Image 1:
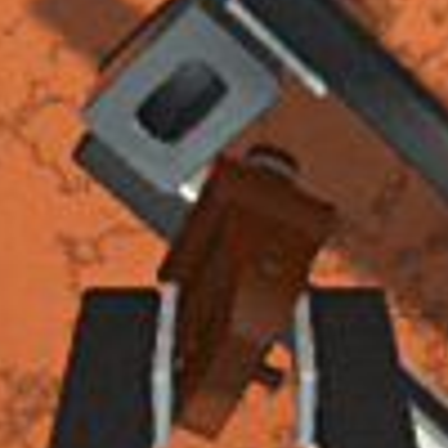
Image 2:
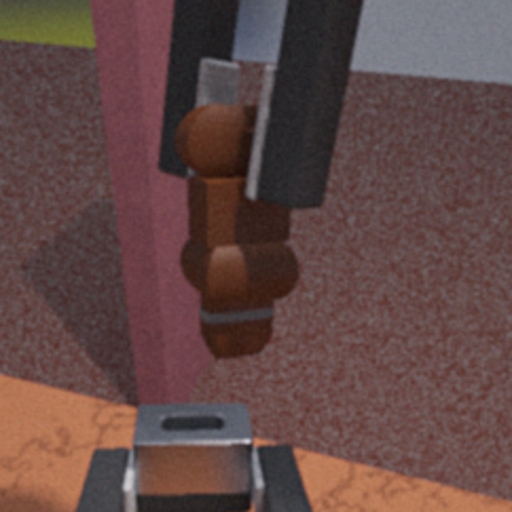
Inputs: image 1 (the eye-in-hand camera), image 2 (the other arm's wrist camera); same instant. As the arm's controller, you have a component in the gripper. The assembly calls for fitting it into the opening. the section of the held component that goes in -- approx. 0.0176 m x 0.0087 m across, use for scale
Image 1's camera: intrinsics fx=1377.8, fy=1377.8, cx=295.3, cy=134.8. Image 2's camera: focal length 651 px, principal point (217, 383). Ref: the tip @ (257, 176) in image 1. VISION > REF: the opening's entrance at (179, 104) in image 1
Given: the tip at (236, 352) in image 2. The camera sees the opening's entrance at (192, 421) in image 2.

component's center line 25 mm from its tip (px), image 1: (244, 255)
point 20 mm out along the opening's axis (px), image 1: (164, 154)
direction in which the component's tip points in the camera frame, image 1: [0.05, -0.44, 0.89]
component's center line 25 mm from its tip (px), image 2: (237, 253)
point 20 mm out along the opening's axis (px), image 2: (192, 355)
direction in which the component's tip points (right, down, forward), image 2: [0.00, 0.91, 0.42]
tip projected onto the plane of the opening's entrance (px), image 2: (234, 442)
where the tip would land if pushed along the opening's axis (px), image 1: (268, 109)

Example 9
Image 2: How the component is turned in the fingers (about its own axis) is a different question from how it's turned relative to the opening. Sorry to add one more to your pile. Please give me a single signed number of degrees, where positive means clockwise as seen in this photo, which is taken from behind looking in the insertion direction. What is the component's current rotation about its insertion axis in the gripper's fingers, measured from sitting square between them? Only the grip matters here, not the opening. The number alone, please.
25

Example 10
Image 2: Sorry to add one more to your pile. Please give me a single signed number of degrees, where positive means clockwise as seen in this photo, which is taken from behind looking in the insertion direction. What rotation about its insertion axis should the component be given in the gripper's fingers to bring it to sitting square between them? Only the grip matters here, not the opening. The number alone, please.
-25

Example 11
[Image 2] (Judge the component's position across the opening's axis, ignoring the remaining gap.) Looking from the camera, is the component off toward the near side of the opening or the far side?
Near side

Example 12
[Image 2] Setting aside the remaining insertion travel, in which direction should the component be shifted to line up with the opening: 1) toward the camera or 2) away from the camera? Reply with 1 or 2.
2

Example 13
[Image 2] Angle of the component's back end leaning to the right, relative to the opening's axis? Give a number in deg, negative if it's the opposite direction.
0

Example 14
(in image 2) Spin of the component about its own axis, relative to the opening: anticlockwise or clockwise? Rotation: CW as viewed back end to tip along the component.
anticlockwise

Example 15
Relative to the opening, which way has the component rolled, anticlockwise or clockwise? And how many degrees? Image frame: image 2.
18° anticlockwise

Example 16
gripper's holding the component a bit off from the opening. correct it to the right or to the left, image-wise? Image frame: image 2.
to the left

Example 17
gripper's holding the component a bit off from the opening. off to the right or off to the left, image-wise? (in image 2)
to the right
